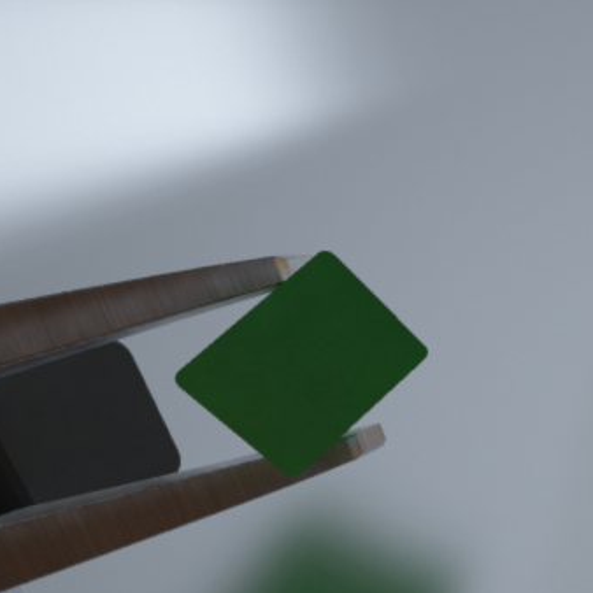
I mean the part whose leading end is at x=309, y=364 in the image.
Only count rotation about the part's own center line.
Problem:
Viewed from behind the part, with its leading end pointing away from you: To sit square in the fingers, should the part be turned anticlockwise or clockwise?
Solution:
anticlockwise
